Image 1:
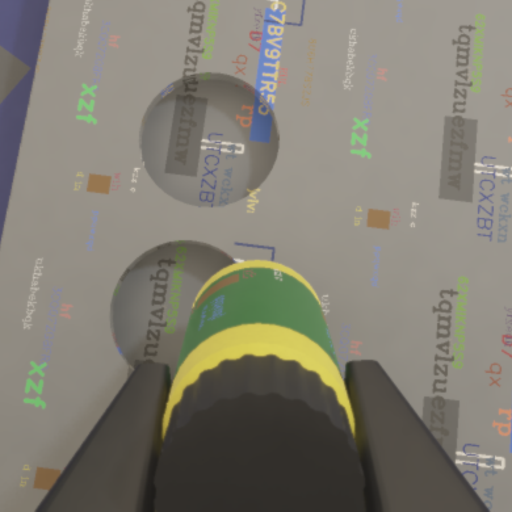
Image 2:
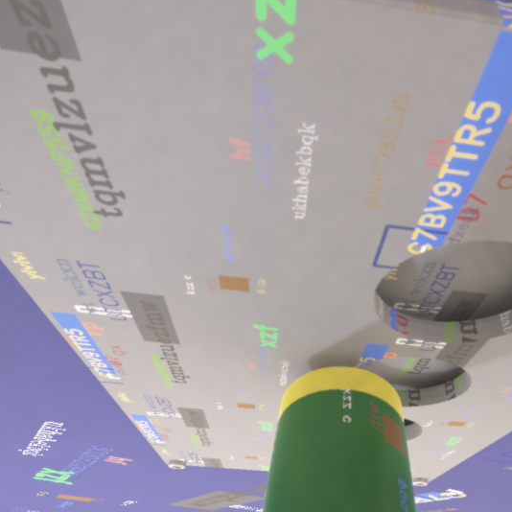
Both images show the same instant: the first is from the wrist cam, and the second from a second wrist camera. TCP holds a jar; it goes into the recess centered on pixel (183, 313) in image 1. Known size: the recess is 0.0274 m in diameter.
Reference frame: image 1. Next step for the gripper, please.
Swing the jar's rear end 21° up in the image, pivoting on its leading end. Shift the jar 1.3 cm left and 0.2 cm up in the image. Then push it straight in.
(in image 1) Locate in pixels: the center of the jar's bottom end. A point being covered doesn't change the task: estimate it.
(256, 322)
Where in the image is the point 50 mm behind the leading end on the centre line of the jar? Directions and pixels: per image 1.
(258, 449)
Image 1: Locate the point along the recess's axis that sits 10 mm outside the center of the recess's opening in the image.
(179, 308)
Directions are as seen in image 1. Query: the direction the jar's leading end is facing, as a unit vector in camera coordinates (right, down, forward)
[-0.01, -0.13, 0.99]
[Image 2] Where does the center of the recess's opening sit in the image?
(404, 384)
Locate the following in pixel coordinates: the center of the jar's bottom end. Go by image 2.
(341, 402)
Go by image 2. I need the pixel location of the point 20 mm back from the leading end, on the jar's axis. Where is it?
(339, 504)
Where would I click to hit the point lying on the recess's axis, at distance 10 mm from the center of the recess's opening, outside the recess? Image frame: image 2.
(408, 434)
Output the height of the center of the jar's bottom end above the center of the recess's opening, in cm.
0.5 cm
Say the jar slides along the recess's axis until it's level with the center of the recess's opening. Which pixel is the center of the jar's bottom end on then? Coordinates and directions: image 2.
(342, 378)
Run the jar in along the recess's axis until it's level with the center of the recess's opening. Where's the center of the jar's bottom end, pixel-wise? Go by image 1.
(256, 324)
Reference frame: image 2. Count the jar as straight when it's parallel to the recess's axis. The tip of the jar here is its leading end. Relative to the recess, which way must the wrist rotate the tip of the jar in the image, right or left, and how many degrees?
Right, 2 degrees
